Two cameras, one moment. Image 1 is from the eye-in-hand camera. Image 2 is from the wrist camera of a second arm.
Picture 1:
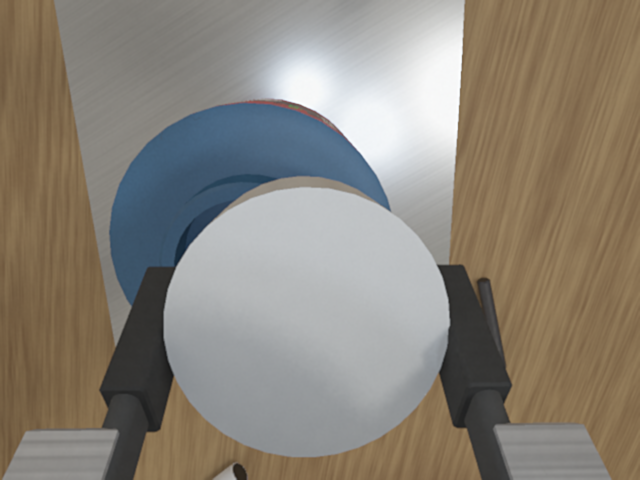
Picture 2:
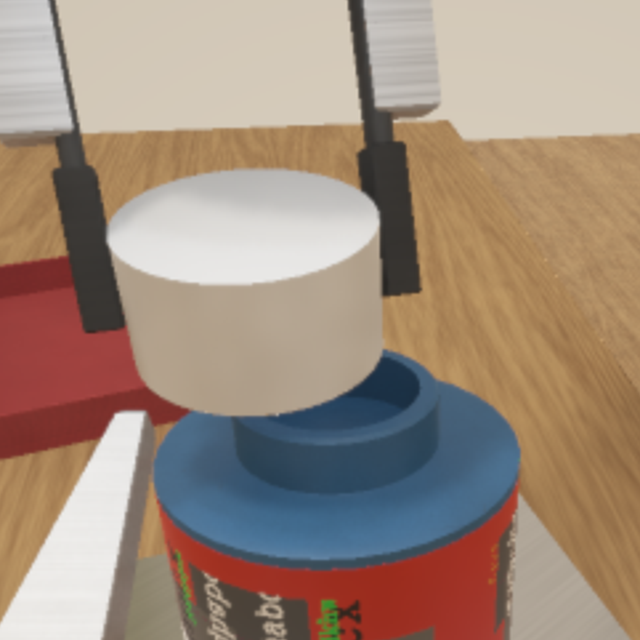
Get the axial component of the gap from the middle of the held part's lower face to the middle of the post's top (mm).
14 mm
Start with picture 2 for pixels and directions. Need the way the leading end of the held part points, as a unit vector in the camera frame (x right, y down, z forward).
[-0.01, 0.75, 0.66]
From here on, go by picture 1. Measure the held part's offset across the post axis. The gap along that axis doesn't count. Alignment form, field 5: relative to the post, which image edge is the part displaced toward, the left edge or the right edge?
Right edge
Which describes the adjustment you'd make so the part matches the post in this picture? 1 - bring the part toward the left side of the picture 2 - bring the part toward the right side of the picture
1
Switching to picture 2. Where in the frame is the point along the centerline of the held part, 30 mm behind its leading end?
[245, 224]
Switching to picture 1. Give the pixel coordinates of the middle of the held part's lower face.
[304, 284]
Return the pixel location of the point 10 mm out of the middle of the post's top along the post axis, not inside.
[242, 283]
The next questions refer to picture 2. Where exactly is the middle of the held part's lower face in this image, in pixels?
[261, 346]
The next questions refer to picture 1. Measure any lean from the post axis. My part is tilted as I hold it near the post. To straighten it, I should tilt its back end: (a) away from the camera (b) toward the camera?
a
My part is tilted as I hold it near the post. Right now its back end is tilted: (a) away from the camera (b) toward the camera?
b
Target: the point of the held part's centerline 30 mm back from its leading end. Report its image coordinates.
[308, 328]
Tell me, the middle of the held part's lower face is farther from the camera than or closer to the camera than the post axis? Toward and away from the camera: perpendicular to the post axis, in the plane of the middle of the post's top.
closer
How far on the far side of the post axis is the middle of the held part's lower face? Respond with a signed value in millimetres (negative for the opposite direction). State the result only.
-4
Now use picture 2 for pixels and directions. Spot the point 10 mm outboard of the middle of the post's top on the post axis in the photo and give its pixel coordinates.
[332, 350]
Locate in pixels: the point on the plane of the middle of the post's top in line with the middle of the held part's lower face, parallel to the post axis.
[267, 400]
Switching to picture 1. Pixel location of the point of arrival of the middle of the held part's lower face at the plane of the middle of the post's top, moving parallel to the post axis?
[304, 265]
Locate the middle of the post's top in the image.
[247, 270]
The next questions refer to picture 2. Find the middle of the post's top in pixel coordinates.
[334, 387]
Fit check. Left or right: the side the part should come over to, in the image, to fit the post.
Right
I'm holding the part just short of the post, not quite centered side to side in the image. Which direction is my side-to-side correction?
Rightward.
